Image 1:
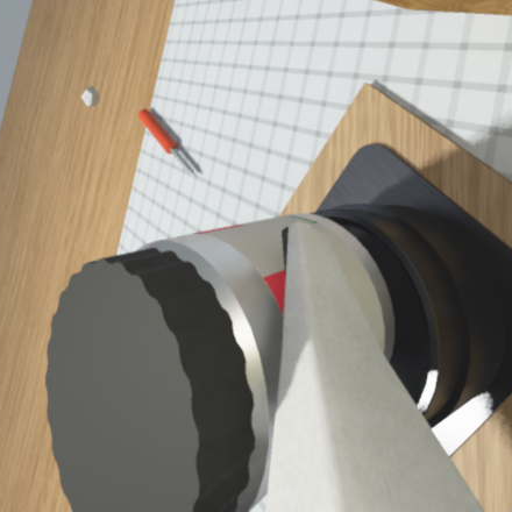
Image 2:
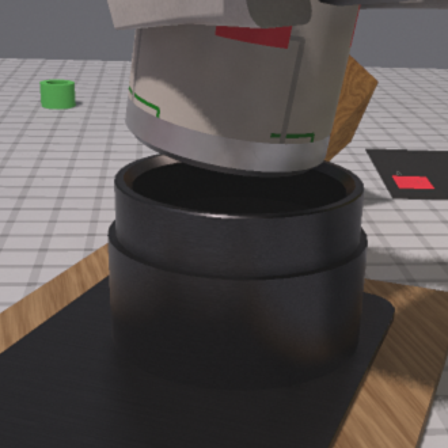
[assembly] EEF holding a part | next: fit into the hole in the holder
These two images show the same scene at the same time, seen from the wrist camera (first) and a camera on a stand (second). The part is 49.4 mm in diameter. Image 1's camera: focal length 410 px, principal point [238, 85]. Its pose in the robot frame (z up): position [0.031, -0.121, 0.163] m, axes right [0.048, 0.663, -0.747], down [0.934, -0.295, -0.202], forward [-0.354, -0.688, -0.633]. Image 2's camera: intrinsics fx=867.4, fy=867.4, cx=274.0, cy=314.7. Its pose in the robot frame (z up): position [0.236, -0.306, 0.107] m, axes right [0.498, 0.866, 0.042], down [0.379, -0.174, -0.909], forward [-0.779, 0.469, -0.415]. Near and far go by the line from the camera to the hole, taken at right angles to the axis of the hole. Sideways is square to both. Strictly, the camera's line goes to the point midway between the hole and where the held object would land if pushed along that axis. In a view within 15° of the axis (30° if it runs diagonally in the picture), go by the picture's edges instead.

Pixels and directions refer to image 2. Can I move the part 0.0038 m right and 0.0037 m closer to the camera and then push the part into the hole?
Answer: Not yet. Tilt the part's tail end 9° left and 3° farther from the camera, pivoting on its leading end. Then make that move, and guide it straight in.
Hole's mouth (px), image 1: [336, 314]
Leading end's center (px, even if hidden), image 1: [314, 299]
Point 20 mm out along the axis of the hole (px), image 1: [292, 326]
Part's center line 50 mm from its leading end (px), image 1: [187, 362]
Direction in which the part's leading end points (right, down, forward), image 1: [0.66, 0.12, 0.74]
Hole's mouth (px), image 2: [240, 177]
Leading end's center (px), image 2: [225, 143]
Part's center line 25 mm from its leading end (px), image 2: [243, 39]
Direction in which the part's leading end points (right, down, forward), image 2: [-0.19, 0.87, 0.45]
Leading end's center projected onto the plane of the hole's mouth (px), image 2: [224, 173]
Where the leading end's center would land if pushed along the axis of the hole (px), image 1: [329, 295]
